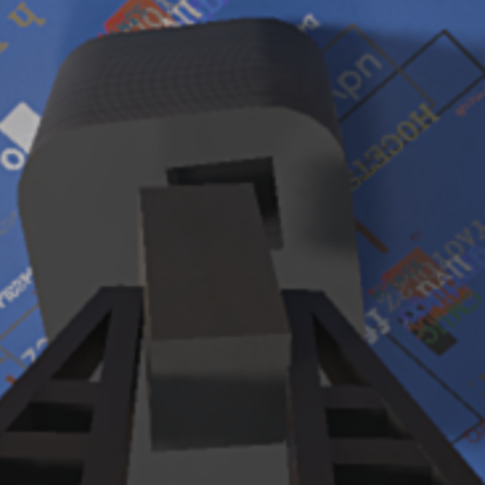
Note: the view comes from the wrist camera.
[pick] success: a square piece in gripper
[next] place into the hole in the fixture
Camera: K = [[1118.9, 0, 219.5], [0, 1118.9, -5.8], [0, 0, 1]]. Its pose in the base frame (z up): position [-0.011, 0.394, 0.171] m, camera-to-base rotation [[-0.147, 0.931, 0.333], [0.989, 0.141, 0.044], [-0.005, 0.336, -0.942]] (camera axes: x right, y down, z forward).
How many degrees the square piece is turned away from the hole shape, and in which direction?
8° clockwise
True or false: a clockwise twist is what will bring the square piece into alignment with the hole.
False
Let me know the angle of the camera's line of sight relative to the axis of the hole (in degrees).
30°
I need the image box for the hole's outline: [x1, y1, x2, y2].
[165, 156, 284, 260]
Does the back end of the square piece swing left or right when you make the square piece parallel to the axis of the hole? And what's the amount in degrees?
left, 6°
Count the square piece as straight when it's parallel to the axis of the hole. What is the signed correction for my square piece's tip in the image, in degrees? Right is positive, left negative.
6°
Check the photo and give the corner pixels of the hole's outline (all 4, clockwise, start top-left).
x=165, y=168, x=272, y=156, x=284, y=249, x=180, y=260
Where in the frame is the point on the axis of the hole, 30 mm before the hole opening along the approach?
x=225, y=355
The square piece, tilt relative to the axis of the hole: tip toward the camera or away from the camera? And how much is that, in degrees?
toward, 2°
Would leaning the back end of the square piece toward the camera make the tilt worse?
No
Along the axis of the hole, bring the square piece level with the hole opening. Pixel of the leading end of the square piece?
x=197, y=183
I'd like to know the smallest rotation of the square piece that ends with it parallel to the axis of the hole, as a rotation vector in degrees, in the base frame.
[7, -1, 0]
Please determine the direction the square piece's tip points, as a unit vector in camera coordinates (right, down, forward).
[-0.11, -0.36, 0.93]
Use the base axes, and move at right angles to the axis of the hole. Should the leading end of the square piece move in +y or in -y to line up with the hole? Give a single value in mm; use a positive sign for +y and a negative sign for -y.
+4.1
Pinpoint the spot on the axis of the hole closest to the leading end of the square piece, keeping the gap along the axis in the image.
x=225, y=261
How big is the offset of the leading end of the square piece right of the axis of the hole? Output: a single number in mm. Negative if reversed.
-3.7
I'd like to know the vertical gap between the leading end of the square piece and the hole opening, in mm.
12.1 mm
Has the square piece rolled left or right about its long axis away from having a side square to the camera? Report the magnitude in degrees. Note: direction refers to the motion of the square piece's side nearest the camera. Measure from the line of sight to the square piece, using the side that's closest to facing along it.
right, 8°
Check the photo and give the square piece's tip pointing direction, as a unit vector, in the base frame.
[-0.01, -0.12, -0.99]
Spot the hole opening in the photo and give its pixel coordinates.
x=225, y=209
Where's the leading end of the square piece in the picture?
x=195, y=233
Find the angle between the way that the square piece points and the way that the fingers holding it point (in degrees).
7°
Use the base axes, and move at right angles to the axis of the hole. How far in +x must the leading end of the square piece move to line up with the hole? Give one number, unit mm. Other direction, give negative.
+3.2
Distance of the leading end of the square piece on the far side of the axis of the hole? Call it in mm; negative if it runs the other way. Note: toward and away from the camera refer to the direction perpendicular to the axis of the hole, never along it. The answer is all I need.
-3.7
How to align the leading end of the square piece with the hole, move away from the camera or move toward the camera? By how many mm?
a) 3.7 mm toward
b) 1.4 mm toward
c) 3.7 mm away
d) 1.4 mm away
c
